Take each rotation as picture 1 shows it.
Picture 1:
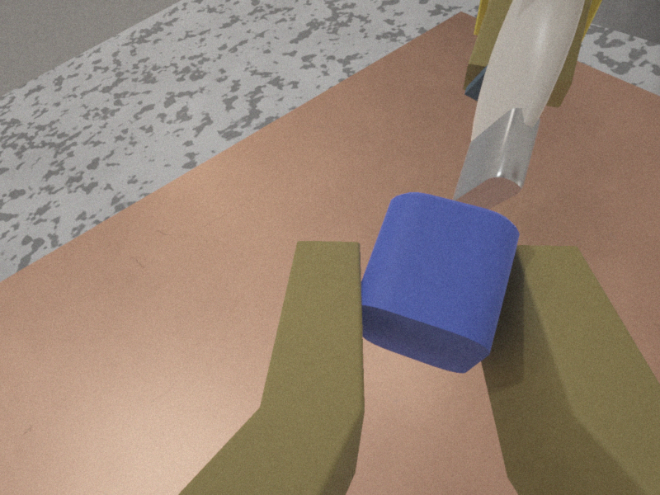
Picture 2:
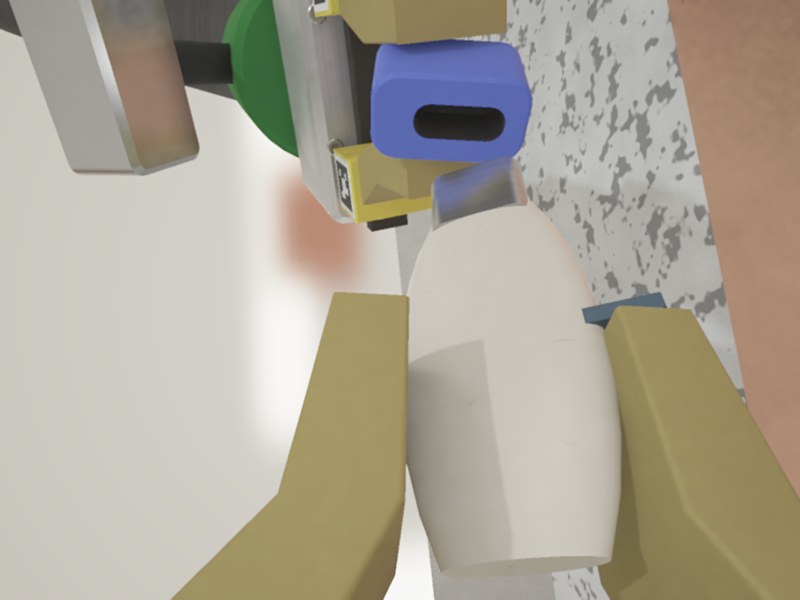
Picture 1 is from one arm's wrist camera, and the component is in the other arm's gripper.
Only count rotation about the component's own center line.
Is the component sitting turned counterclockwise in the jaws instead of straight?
No
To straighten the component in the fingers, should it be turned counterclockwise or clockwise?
Counterclockwise
